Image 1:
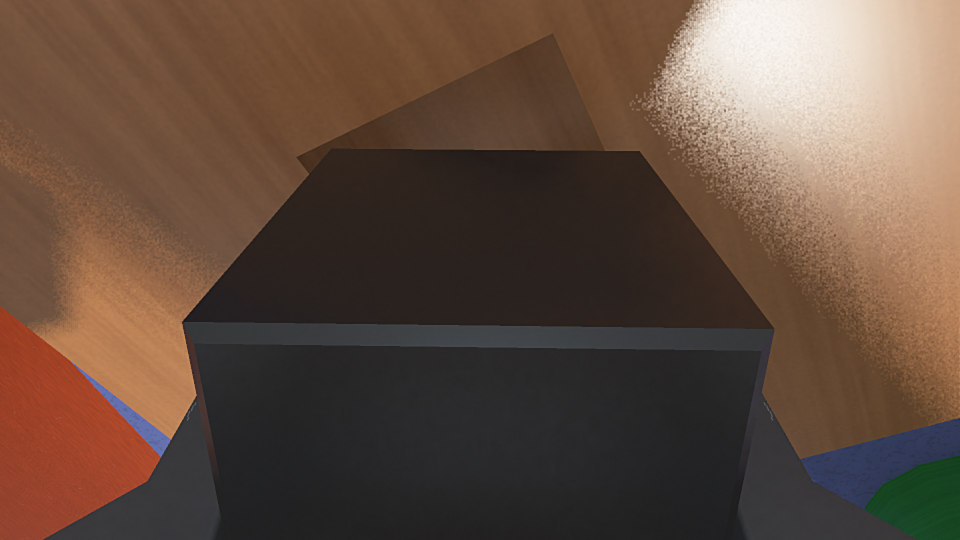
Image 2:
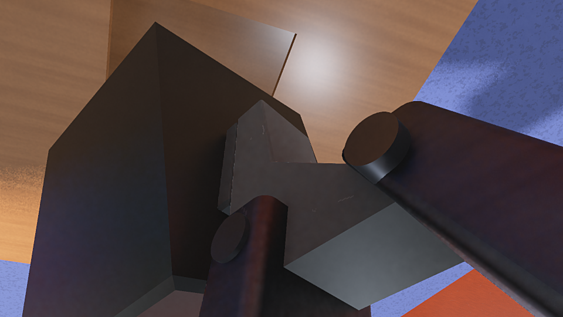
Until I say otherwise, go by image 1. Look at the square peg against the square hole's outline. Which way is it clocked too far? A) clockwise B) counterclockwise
A
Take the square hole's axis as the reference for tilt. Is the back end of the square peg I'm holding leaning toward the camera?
Yes.
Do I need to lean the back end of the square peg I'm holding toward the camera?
No.
